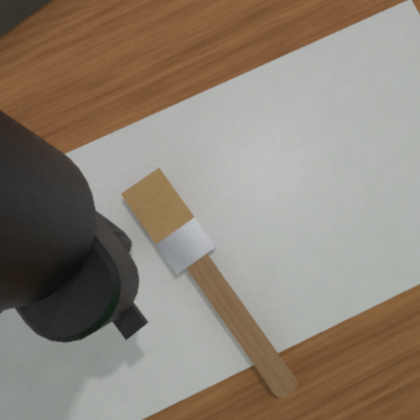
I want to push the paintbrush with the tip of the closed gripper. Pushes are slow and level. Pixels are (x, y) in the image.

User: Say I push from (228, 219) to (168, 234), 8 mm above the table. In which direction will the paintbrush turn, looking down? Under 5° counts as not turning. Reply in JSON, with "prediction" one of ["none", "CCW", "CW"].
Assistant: {"prediction": "CCW"}
